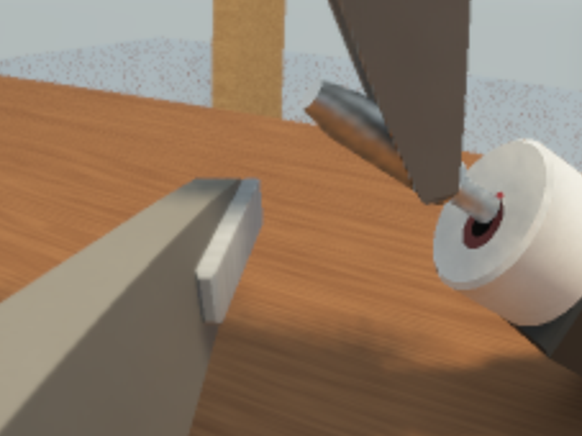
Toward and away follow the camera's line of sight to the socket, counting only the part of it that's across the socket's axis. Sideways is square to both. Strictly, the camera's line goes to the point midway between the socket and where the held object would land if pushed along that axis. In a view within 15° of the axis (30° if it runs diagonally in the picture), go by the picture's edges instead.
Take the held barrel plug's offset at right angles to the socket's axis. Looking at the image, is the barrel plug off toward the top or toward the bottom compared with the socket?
It's off toward the top of the image.
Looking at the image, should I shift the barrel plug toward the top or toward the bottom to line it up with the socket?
Shift it toward the bottom of the image.
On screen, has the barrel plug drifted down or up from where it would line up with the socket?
Up
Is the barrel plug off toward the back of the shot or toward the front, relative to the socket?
Toward the front
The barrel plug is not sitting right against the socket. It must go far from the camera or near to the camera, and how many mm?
Far from the camera, by 3.1 mm.
